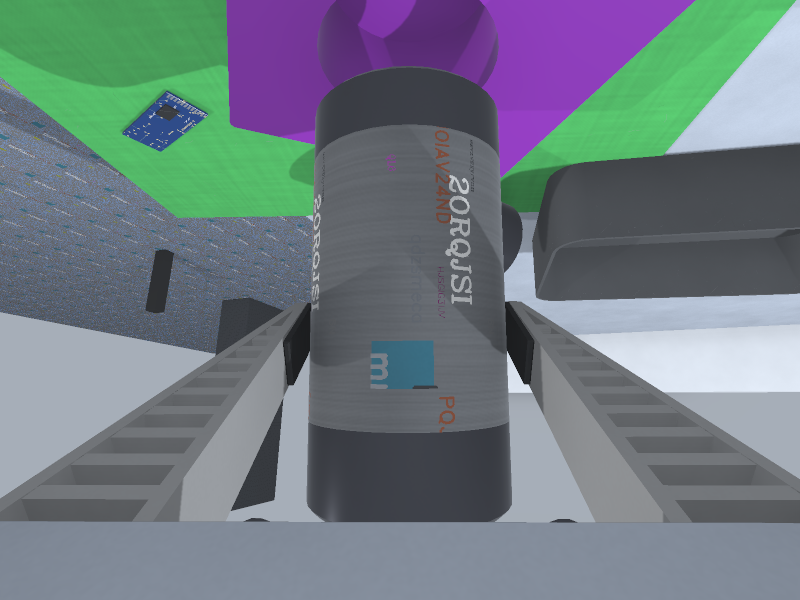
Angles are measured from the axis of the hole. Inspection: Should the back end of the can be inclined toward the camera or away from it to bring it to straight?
The back end should be inclined 7° toward the camera.
